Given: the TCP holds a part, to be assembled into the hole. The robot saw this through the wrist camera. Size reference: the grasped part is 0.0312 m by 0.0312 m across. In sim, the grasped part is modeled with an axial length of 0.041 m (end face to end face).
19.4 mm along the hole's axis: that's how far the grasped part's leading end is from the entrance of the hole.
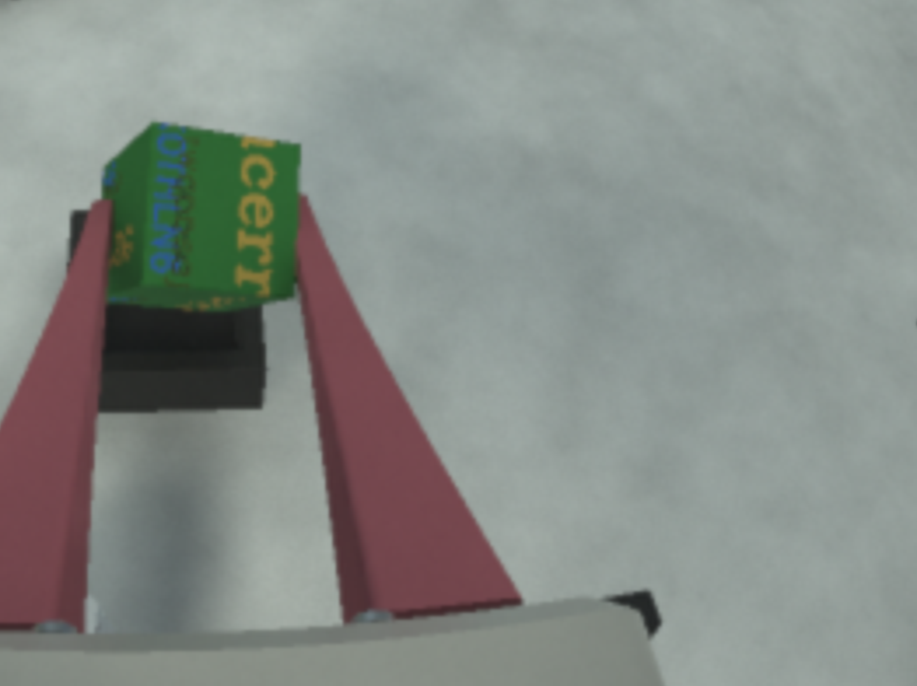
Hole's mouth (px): (162,284)
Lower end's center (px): (162,240)
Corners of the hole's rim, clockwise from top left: (95,229), (229,225), (235,343), (90,347)
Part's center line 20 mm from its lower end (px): (190,227)
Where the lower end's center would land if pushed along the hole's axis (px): (166,285)
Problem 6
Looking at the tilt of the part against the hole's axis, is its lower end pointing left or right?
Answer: Left
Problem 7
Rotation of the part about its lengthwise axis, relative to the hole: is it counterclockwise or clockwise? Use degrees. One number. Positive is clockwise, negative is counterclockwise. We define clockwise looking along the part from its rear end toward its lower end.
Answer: 0
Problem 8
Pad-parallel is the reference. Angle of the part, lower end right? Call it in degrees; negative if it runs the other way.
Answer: -20
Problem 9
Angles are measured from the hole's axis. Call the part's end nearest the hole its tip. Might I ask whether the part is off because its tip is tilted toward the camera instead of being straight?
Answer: No
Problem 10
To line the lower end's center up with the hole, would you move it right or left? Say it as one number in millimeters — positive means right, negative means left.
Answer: -1
